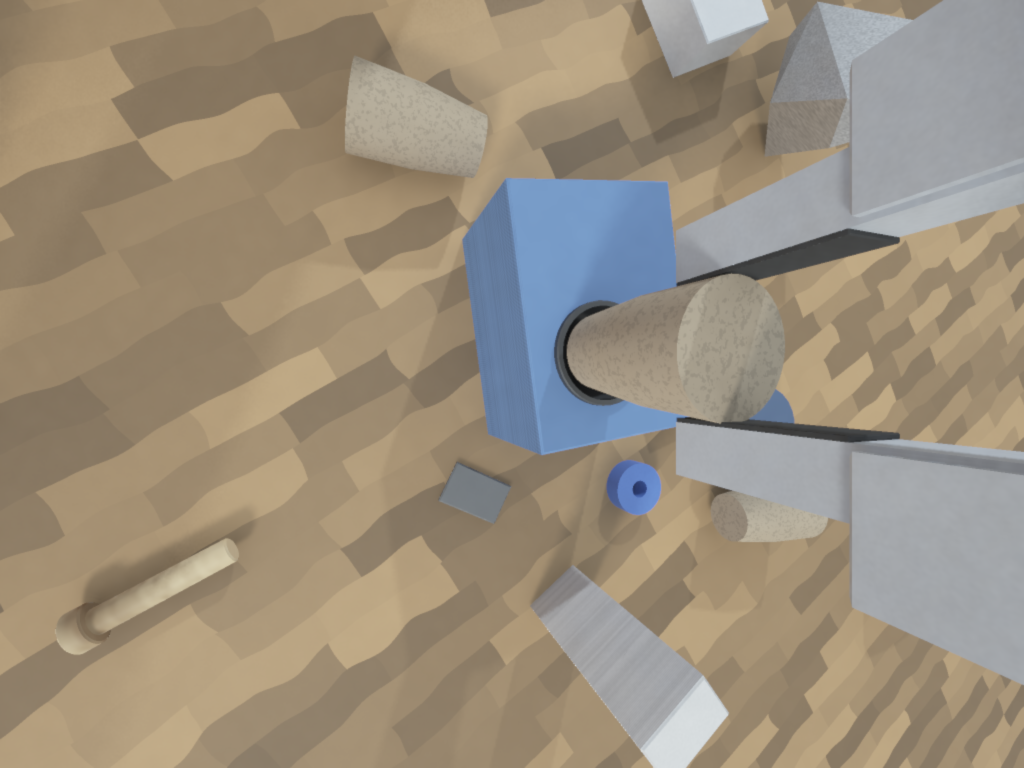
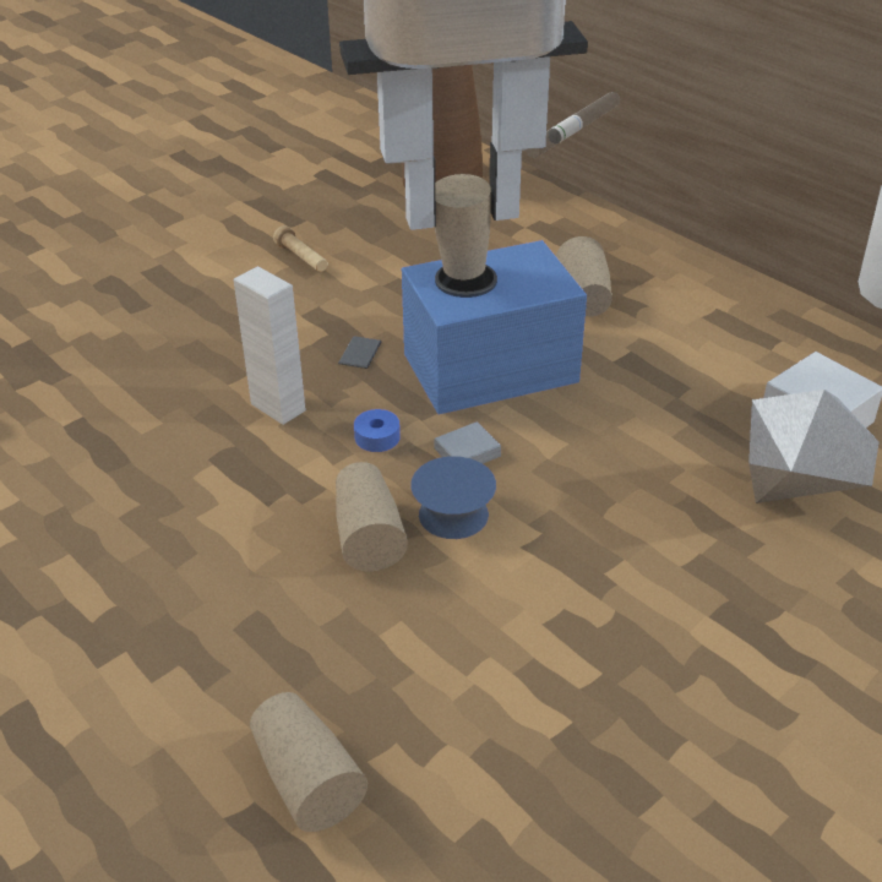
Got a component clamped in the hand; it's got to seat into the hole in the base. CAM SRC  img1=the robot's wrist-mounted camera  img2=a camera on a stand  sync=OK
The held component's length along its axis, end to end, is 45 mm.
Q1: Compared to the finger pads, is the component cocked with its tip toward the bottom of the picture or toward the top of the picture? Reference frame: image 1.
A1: up
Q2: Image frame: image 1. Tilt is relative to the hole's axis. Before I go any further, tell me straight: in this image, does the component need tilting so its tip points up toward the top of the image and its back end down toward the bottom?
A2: No
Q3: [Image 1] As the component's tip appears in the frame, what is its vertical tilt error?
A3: Tip tilted up
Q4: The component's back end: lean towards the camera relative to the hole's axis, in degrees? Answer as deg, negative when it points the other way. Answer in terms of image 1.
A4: -3
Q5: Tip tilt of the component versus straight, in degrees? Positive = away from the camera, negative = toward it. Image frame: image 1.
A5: -3°
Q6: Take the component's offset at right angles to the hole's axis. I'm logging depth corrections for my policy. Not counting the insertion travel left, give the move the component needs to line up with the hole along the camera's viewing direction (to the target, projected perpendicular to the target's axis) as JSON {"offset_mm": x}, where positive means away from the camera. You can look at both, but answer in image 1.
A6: {"offset_mm": 4}
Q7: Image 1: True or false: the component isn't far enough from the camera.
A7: True
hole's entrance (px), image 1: [605, 352]
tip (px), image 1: [599, 351]
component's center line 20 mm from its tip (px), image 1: [646, 351]
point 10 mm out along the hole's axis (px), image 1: [624, 350]
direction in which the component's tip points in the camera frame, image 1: [-0.39, -0.06, 0.92]
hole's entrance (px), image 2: [466, 276]
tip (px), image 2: [464, 266]
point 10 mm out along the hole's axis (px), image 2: [466, 259]
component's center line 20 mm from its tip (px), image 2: [462, 234]
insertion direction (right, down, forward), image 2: [0.01, 0.76, 0.65]
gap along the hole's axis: 3 mm
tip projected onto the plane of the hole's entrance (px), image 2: [464, 272]
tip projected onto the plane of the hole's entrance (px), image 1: [593, 352]
